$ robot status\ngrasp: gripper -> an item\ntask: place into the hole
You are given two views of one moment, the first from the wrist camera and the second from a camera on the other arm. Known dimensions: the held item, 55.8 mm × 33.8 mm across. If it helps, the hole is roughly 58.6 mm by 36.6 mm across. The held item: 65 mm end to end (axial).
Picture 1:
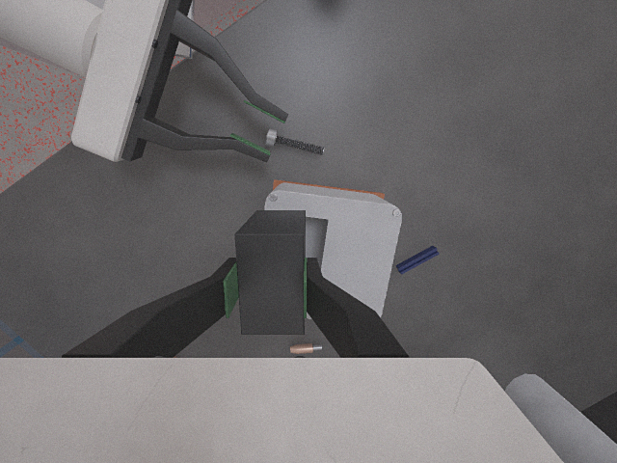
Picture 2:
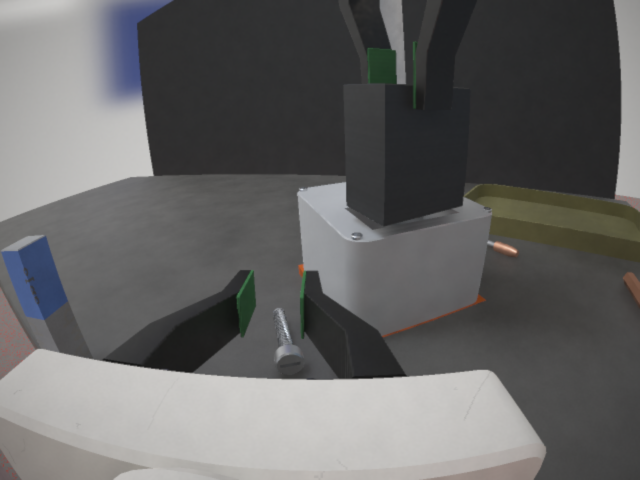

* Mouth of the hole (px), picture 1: [298, 254]
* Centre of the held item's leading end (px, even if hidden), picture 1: [282, 248]
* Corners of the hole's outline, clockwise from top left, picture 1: [278, 213], [328, 219], [317, 292], [270, 286]
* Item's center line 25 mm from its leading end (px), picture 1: [278, 260]
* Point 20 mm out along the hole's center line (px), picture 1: [298, 263]
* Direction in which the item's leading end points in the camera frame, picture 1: [0.00, -0.25, 0.97]
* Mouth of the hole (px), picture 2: [402, 210]
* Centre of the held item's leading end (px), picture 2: [406, 206]
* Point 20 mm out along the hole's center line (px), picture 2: [403, 177]
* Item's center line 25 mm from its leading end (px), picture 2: [407, 161]
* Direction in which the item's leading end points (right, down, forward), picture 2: [0.04, 0.90, 0.43]
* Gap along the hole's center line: 7.5 mm
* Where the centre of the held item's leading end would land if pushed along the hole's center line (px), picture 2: [405, 218]
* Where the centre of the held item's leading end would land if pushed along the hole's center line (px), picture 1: [282, 245]

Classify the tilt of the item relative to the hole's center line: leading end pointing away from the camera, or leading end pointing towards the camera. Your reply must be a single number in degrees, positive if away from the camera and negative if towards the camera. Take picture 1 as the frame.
0

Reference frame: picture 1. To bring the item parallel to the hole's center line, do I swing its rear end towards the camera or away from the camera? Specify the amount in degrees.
0°

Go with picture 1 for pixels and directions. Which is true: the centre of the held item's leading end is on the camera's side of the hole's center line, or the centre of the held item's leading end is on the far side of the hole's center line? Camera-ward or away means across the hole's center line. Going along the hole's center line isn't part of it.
Camera's side

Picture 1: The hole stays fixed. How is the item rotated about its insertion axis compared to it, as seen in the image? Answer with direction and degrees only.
counterclockwise 7 degrees

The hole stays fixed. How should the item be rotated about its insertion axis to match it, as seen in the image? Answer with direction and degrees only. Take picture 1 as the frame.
clockwise 7 degrees

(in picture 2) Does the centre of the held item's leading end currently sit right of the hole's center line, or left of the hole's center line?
Right

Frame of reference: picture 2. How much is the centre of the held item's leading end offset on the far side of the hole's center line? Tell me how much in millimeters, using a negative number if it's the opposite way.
-13.8

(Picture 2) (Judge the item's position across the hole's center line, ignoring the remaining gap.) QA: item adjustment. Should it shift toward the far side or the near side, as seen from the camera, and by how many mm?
Far side, 13.8 mm
